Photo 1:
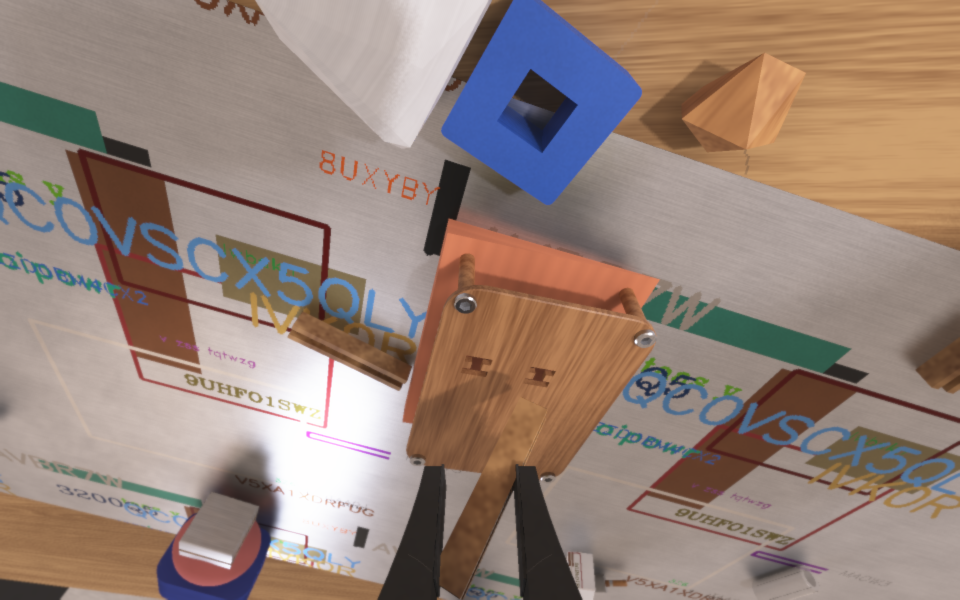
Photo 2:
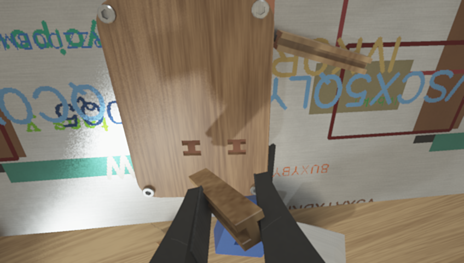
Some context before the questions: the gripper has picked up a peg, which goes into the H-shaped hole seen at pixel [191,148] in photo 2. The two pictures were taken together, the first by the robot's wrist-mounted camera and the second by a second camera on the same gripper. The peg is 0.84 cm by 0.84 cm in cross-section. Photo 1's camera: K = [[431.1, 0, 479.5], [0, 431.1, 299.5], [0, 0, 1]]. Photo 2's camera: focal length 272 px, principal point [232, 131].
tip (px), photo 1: [533, 408]
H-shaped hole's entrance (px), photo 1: [539, 377]
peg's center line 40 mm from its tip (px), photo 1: [466, 547]
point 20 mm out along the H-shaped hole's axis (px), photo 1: [546, 429]
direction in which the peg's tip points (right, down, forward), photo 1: [0.47, -0.73, 0.49]
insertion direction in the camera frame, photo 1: [0.00, -0.64, 0.77]
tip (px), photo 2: [200, 180]
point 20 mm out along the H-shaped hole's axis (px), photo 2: [185, 174]
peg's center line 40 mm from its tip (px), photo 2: [238, 216]
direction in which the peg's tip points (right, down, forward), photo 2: [-0.38, -0.10, 0.92]
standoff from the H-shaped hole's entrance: 17.2 mm
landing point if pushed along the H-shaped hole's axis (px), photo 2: [204, 157]
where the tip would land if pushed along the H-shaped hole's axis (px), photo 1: [528, 363]
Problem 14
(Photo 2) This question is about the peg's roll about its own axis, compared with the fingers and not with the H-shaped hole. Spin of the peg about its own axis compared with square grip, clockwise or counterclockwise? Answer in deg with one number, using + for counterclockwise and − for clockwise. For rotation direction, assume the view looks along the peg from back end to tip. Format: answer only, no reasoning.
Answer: 4
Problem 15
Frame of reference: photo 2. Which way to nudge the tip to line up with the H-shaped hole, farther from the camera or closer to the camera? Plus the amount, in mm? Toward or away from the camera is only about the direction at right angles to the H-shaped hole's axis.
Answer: closer, 3.9 mm
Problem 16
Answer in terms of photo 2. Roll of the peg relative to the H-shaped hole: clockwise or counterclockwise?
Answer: counterclockwise
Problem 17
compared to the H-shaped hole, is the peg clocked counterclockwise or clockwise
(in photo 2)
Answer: counterclockwise
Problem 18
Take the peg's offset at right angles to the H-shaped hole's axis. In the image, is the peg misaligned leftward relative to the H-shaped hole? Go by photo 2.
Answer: No
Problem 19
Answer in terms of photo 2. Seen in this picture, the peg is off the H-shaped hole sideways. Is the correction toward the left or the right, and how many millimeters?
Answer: Toward the left, 6.7 mm
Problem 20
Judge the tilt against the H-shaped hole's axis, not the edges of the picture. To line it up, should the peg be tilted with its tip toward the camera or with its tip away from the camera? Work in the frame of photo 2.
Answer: Tilt it 28° with its tip toward the camera.
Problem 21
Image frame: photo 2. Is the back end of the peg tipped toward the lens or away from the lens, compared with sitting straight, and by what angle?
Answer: Toward the lens, 28°
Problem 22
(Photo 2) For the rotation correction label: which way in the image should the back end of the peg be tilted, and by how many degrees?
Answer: Left, 17°
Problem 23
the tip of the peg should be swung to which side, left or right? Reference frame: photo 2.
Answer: right
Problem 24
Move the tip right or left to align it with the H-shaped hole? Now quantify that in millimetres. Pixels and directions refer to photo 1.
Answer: right, 2.9 mm
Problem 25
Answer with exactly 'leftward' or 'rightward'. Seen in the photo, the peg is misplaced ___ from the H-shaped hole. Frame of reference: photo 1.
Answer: leftward
